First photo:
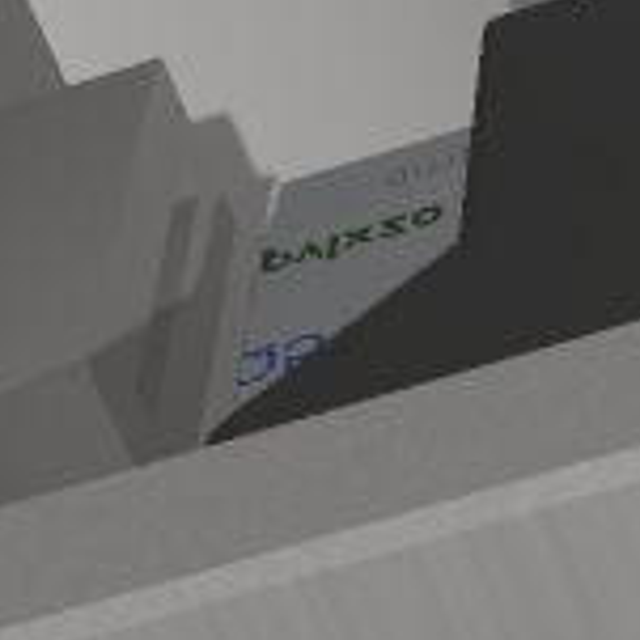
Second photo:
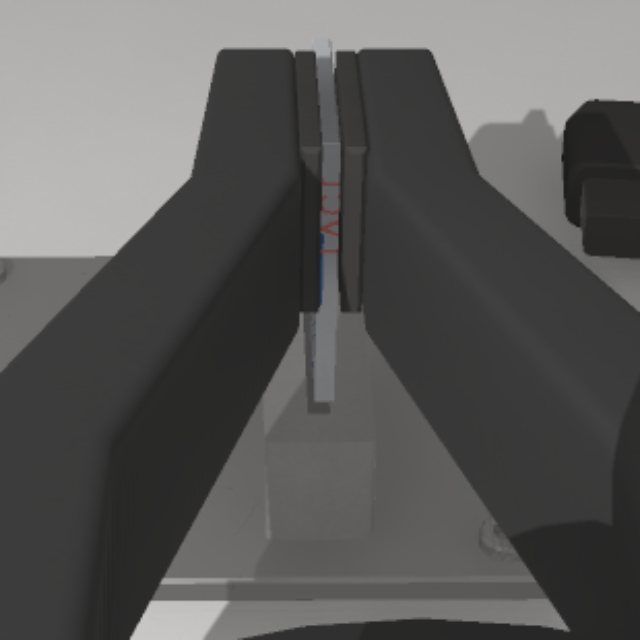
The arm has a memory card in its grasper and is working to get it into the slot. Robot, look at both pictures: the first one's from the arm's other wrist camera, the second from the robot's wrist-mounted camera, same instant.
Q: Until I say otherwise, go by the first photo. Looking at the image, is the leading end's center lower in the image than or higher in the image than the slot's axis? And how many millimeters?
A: Lower, 2.8 mm
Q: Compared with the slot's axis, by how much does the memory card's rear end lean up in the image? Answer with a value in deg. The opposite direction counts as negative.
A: 0
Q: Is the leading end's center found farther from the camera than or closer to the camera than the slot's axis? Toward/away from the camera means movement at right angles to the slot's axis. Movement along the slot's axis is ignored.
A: Closer
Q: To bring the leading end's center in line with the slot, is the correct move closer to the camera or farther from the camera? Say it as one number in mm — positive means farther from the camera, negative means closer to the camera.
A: 4.6
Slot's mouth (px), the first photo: (168, 287)
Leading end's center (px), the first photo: (256, 314)
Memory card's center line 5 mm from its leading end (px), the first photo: (344, 288)
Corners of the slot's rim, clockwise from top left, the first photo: (182, 160), (198, 196), (153, 428), (134, 390)
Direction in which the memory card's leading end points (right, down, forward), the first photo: [-0.95, 0.29, 0.14]
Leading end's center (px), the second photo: (320, 336)
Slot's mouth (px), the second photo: (315, 348)
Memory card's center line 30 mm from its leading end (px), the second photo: (325, 103)
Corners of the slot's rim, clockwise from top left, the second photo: (301, 289), (322, 289), (330, 413), (307, 414)
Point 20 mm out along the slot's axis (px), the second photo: (317, 203)
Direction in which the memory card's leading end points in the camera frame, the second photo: [0.00, 0.90, 0.44]
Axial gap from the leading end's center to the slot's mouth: 5.5 mm
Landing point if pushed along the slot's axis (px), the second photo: (319, 376)
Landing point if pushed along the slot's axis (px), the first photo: (160, 344)
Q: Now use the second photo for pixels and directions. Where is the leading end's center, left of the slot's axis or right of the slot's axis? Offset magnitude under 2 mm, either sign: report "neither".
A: neither
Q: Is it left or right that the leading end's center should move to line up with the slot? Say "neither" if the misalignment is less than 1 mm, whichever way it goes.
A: neither
